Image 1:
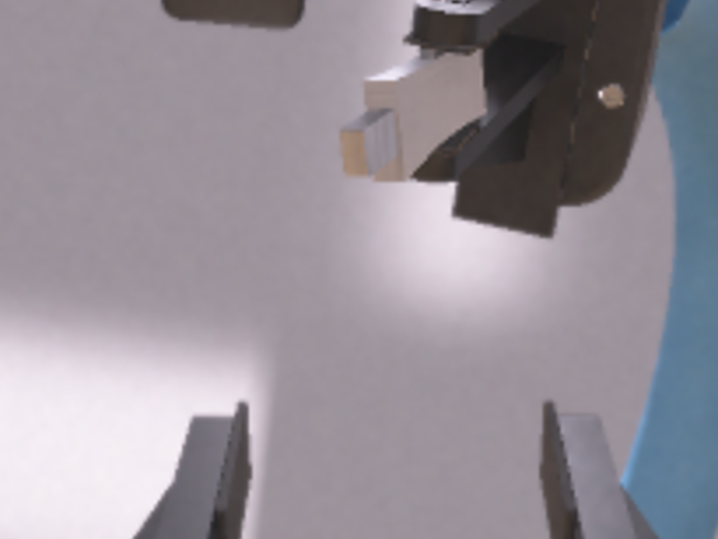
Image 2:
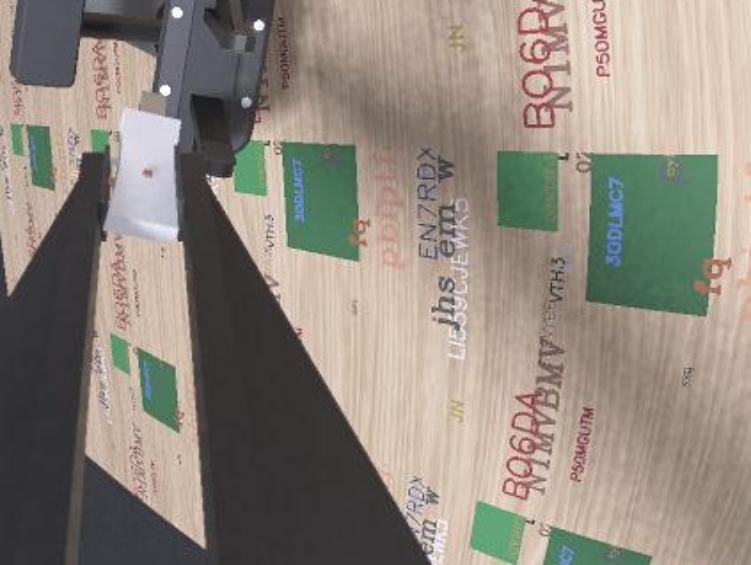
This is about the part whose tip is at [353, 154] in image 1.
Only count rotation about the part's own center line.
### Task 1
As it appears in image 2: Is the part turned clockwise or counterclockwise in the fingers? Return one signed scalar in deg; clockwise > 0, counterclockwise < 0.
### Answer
13.6

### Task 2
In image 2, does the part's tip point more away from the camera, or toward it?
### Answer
away
